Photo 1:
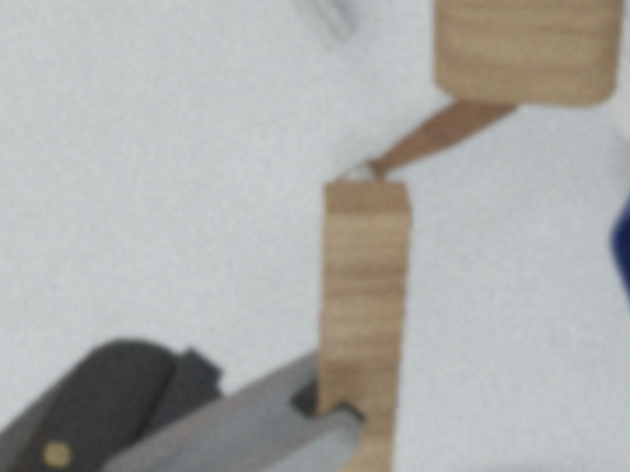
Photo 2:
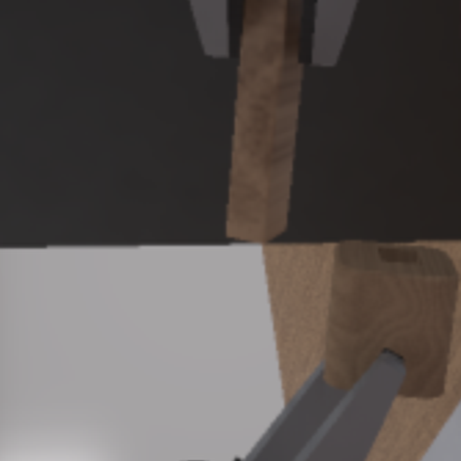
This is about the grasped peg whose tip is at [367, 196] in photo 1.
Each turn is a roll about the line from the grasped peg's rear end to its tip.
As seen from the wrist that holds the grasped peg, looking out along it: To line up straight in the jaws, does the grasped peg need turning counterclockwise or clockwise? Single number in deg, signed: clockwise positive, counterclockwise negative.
-19
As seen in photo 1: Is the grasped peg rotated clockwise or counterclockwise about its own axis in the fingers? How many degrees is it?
counterclockwise, 19°
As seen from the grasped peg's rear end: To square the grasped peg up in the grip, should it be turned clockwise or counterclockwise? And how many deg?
counterclockwise, 19°
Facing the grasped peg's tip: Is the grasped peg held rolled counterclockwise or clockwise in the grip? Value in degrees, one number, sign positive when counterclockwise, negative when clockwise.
+19
